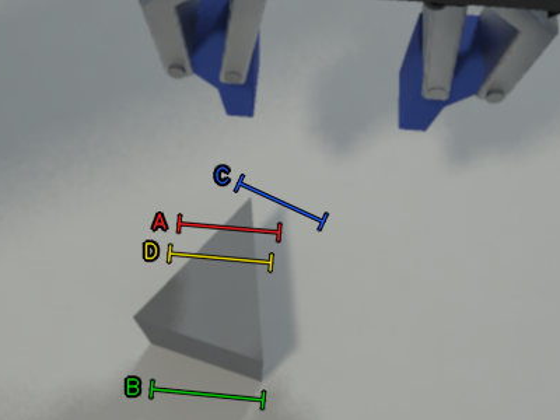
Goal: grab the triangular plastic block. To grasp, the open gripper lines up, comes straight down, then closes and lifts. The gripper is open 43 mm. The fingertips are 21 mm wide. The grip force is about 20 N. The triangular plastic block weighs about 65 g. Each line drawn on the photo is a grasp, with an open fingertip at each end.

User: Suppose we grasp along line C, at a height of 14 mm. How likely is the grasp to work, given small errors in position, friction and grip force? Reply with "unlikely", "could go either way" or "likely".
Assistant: unlikely
